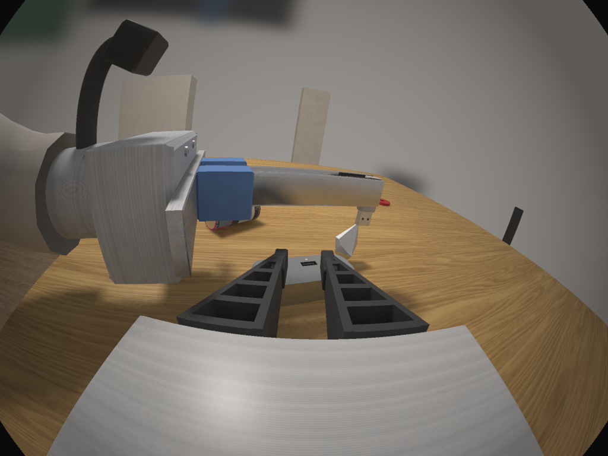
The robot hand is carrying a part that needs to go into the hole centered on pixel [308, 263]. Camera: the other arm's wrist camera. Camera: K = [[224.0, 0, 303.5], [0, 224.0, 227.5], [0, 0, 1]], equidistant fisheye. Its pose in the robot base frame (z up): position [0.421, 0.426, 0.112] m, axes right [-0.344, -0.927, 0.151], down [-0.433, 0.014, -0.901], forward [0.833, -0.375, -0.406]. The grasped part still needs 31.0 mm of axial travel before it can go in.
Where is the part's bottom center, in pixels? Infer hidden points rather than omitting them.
[361, 224]
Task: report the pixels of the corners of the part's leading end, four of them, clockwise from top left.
[354, 223], [366, 223], [369, 225], [357, 225]
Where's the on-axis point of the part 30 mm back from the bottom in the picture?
[371, 188]
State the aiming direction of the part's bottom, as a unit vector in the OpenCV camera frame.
[-0.17, 0.91, 0.37]
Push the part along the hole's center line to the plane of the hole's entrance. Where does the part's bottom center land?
[352, 257]
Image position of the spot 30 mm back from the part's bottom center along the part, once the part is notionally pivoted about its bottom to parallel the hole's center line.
[371, 188]
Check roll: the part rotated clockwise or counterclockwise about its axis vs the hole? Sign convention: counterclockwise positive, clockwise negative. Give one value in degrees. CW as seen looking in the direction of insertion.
-1
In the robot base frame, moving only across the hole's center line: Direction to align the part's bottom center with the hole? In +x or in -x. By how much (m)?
-x, 0.0026 m
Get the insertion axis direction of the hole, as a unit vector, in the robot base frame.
[0.00, 0.00, -1.00]
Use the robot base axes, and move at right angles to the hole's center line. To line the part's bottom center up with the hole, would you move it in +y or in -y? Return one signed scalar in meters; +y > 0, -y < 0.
0.0415
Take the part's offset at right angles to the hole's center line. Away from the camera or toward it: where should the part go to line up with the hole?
Toward it
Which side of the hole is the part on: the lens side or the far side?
the far side
